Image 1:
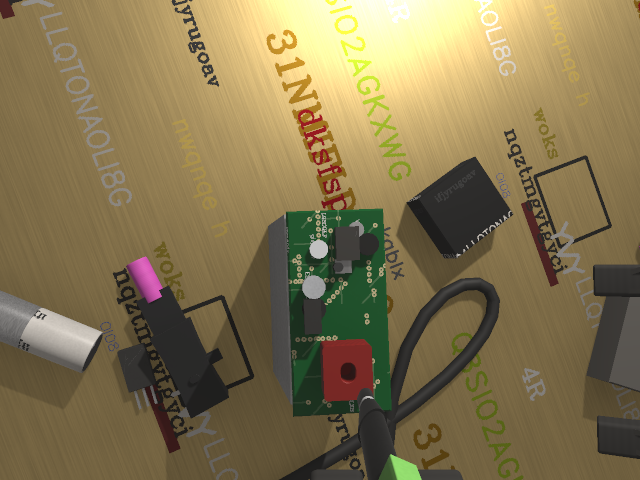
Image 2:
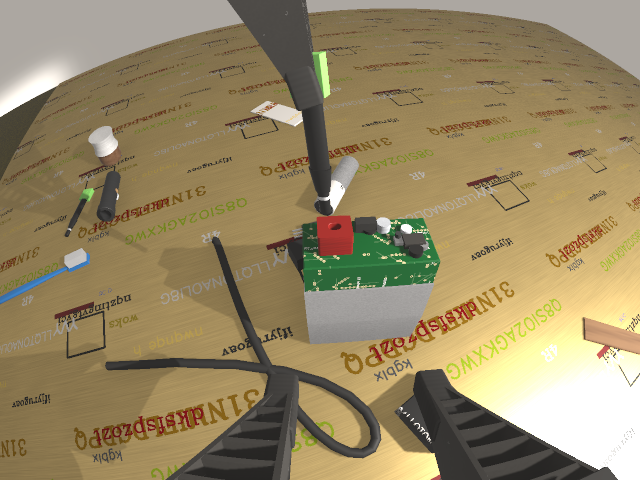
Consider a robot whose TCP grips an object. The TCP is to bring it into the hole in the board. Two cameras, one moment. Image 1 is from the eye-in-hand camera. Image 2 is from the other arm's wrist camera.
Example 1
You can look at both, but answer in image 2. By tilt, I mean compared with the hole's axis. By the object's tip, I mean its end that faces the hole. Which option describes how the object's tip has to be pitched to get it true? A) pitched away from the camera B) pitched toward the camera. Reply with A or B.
A
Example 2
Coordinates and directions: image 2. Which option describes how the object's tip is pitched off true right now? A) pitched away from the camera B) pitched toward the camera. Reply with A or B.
B
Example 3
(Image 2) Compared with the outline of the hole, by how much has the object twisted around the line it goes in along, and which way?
Clockwise, 26°.
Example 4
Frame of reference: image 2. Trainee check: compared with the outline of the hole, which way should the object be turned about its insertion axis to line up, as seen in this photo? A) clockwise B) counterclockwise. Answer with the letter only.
B
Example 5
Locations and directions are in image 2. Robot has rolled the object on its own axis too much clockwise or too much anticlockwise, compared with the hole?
clockwise
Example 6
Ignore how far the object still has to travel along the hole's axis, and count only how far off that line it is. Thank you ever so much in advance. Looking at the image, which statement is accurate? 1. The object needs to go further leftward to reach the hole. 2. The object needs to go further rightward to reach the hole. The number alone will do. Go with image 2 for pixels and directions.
2
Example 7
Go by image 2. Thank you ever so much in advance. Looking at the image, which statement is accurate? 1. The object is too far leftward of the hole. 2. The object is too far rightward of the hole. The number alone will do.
1
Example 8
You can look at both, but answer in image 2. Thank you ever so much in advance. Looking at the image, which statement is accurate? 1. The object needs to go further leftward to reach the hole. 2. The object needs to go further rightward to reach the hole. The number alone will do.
2
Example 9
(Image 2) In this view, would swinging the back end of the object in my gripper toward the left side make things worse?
Yes
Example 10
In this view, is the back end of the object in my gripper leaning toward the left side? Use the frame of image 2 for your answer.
Yes
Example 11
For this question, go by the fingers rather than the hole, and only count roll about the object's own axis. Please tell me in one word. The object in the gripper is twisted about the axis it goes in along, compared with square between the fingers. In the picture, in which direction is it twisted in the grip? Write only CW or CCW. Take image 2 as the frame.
CW
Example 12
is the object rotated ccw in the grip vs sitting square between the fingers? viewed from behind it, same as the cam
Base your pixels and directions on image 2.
no
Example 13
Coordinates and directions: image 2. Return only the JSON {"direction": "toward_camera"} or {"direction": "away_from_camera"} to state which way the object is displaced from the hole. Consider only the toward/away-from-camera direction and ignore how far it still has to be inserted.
{"direction": "toward_camera"}
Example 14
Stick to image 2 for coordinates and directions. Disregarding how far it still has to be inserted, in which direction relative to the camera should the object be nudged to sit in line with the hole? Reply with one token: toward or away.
away
